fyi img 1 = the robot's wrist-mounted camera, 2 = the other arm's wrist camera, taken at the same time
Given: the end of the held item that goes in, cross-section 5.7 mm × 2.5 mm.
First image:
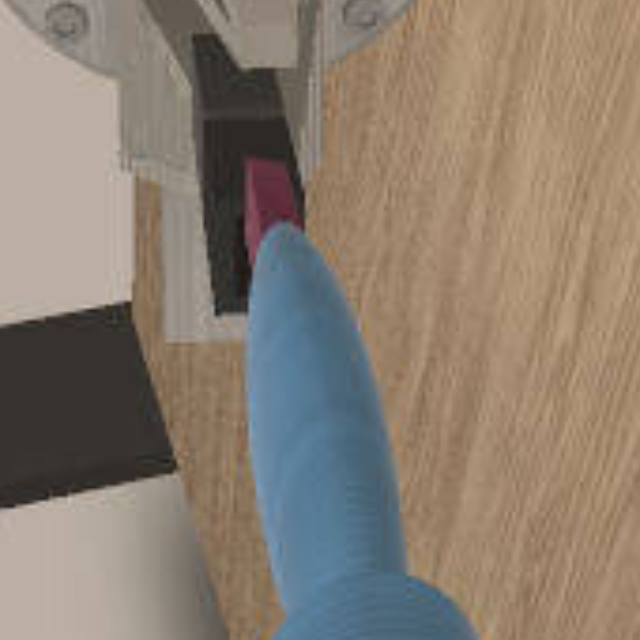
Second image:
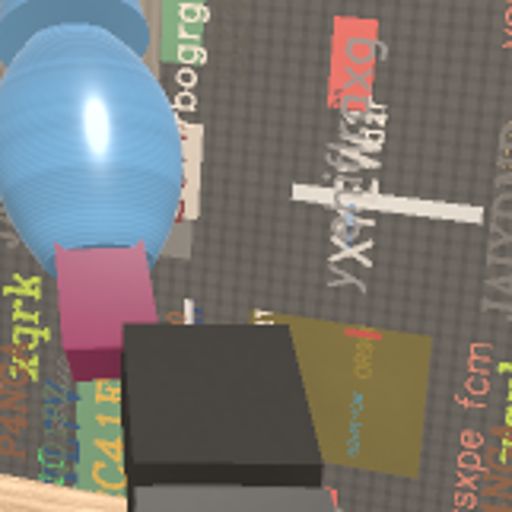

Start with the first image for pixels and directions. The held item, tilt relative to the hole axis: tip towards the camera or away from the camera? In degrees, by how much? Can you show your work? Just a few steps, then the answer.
Tip at (265, 193)
30 mm back along its center line: (339, 551)
If it were straight, that would be at (340, 574)
The difference has a component of 22.6 px towards the camera
At about 16.64 px/mm, that's 22.6 / 16.64 = 1.4 mm
Its tail end leans asin(1.4 / 30) = 3° that way, so its tip points away from the camera
Answer: Away, 3 degrees
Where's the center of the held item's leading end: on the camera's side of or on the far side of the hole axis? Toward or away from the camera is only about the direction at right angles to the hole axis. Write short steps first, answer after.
The first image: tip at (265, 193), hole at (259, 257)
The second image: tip at (112, 364), hole at (202, 364)
Let g be the gap along the axis, d the offset away from the first image's camera, and s the offset to the right in the first image
s ≈ 1.1 mm
In the first image it looks -3.8 mm out along the axis: 0.6 g + 0.8 d - 0.01 s = -3.8
In the second image it looks 0.6 mm out along the axis: 0.69 g - 0.24 d - 0.68 s = 0.6
Solving: g = 0.2 mm, d = -4.9 mm
Answer: Camera's side
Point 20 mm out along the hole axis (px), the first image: (300, 488)
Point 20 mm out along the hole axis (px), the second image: (171, 161)
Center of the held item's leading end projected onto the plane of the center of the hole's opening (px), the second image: (112, 367)
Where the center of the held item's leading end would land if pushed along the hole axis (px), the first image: (264, 191)
